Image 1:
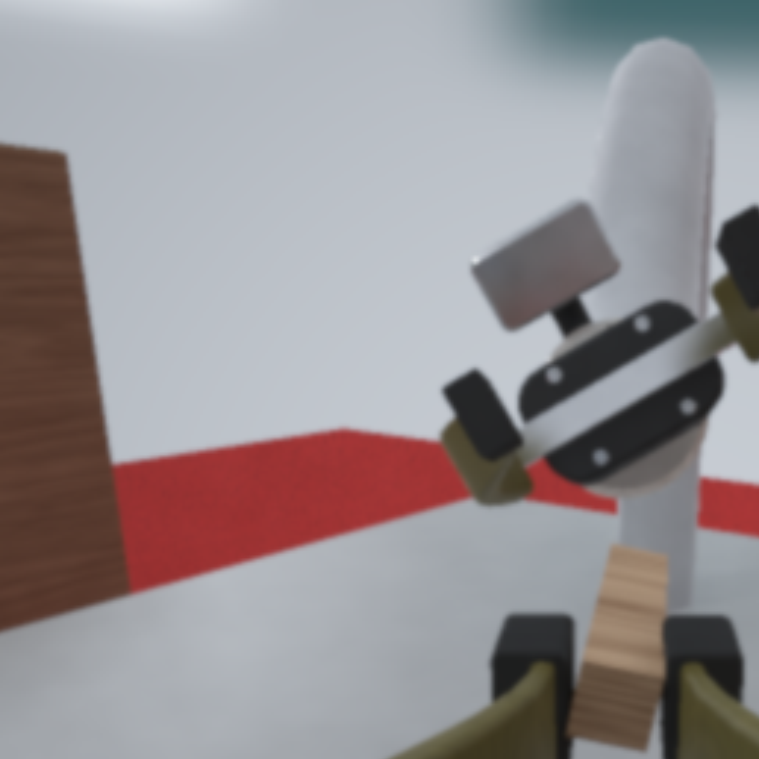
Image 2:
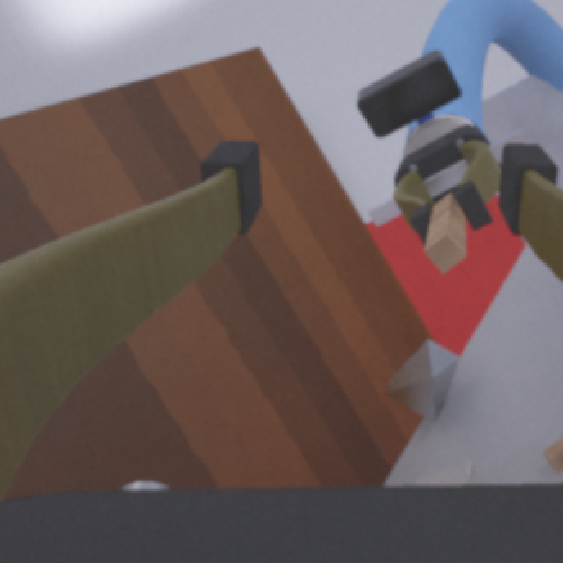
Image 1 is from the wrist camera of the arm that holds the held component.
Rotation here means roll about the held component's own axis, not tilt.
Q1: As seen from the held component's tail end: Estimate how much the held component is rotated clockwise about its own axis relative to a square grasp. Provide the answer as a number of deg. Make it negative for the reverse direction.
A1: +11
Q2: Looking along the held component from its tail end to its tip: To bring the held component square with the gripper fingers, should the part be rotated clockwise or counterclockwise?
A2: Counterclockwise
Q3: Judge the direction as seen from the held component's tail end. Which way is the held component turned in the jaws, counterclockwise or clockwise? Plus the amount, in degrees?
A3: Clockwise, 11°
